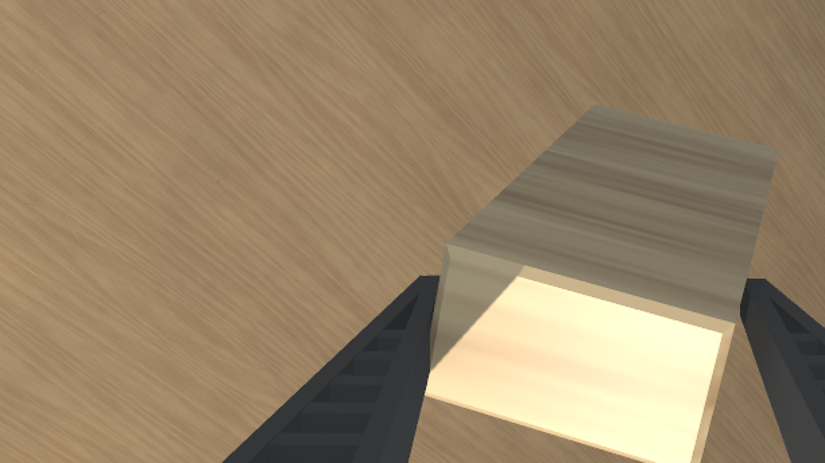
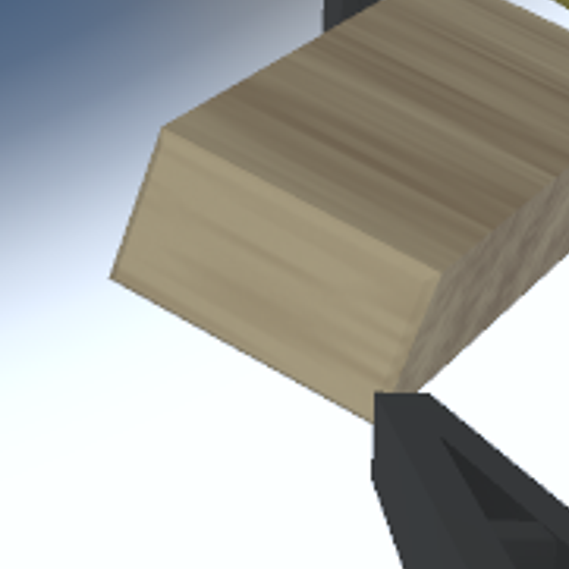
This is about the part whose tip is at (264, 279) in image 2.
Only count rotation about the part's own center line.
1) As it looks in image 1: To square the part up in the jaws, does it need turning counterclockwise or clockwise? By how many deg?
counterclockwise, 11 degrees
